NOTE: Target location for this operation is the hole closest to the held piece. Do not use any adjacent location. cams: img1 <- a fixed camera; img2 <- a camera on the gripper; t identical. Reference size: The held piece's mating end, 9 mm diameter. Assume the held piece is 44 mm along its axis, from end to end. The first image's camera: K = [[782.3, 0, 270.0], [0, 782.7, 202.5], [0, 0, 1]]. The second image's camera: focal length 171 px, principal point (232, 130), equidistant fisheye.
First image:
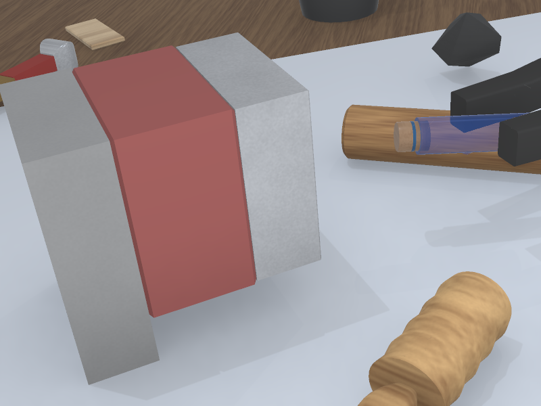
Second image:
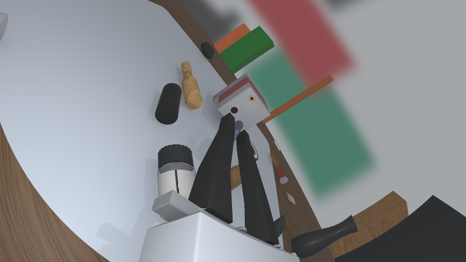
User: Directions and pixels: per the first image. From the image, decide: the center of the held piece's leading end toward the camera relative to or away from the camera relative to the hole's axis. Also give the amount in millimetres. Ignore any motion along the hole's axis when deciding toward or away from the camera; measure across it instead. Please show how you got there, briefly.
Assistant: The first image: tip at (396, 136), hole at (296, 185)
The second image: tip at (239, 123), hole at (234, 110)
Let g be the gap along the axis, d the offset away from the first image's camera, and s the offset downward in the first image
s ≈ -5.4 mm
In the first image it looks 32.5 mm out along the axis: 0.95 g - 0.32 d = 32.5
In the second image it looks 15.6 mm out along the axis: 0.44 g + 0.9 d + 0.05 s = 15.6
Solving: g = 34.5 mm, d = 0.8 mm
=> Away, 0.8 mm
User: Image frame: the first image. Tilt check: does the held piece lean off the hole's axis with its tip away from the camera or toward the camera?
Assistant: Away
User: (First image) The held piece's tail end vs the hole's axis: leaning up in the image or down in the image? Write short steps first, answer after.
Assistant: Tip at (396, 136)
20 mm back along its center line: (463, 134)
If it were straight, that would be at (453, 120)
The difference has a component of 15.9 px down in the image
At about 3.32 px/mm, that's 15.9 / 3.32 = 4.8 mm
Its tail end leans asin(4.8 / 20) = 14° that way, so its tip points up in the image
=> Down
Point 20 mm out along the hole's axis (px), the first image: (359, 167)
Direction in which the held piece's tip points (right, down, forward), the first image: [-1.00, 0.04, -0.03]
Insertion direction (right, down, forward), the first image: [-0.92, 0.28, -0.28]
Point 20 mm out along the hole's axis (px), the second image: (234, 117)
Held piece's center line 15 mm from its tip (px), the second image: (236, 127)
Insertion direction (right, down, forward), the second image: [-0.01, -0.54, 0.84]
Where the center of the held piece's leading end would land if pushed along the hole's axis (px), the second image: (238, 110)
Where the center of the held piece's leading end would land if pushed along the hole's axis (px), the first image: (290, 167)
